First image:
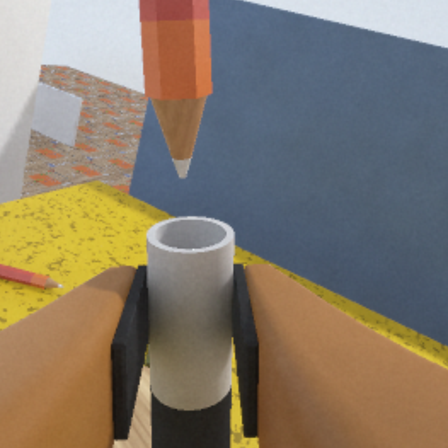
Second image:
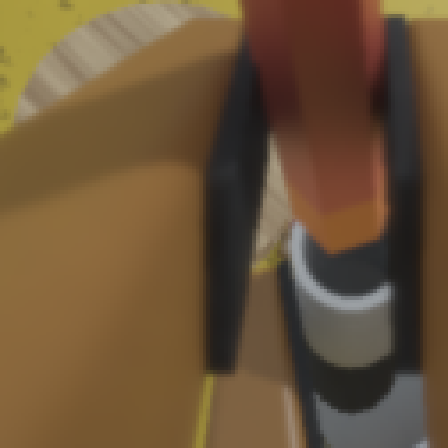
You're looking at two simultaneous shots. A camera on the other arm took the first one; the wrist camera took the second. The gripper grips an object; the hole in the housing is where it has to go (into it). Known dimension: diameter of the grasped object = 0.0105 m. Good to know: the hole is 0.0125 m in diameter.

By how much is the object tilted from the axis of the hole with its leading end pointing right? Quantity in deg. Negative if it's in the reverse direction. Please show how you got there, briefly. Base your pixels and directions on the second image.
Leading end at (348, 243)
50 mm back along its center line: (318, 40)
If it were straight, that would be at (345, 39)
The difference has a component of 27.1 px left
At about 12.9 px/mm, that's 27.1 / 12.9 = 2.1 mm
Its back end leans asin(2.1 / 50) = 2° that way, so its leading end points right
So: +2
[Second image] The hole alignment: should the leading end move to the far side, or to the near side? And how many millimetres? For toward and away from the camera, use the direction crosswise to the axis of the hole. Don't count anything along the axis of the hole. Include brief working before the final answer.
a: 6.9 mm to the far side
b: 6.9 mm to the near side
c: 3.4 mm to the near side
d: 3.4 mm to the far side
The second image: leading end at (348, 243), hole at (352, 243)
The first image: leading end at (182, 177), hole at (190, 233)
Let g be the gap along the axis, d the offset away from the second image's camera, and s the offset to the right in the second image
s ≈ -0.4 mm
In the second image it looks 0.0 mm out along the axis: 0.29 g + 0.96 d + 0.01 s = 0.0
In the first image it looks 8.9 mm out along the axis: 0.91 g + 0.39 d - 0.09 s = 8.9
Solving: g = 11.2 mm, d = -3.4 mm
So: d
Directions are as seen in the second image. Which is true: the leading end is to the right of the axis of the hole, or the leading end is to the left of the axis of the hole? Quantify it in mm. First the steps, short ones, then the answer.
Leading end at (348, 243), hole at (352, 243)
Gap along the axis ≈ 11.2 mm
Pushed straight in, it lands at (348, 272)
Its miss has a component of 3.7 px left
Scale that way ≈ 8.27 px/mm
Offset = 3.7 / 8.27 = 0.4 mm
So: Left, 0.4 mm
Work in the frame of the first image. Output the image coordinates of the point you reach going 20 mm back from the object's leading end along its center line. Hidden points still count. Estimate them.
(176, 52)
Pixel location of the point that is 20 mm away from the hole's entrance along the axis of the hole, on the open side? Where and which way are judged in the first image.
(190, 120)
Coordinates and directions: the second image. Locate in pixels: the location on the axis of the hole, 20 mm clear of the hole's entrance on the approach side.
(352, 184)
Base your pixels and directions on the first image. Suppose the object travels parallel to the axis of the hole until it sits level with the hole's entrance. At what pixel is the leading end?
(183, 241)
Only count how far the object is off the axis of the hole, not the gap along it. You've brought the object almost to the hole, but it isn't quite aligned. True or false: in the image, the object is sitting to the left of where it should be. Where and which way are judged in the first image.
True
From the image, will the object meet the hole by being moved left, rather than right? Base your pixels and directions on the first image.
No
